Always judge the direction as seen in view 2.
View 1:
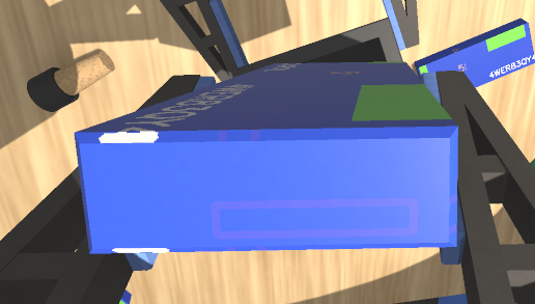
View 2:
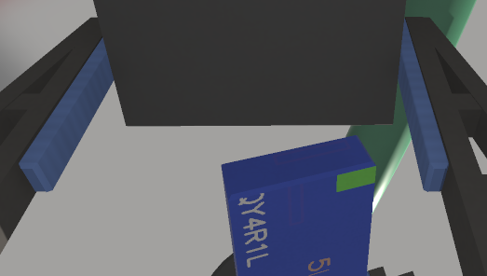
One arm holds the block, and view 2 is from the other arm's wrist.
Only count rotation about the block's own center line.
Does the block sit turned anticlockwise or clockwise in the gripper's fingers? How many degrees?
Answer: 0°
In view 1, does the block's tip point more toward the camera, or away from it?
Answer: away
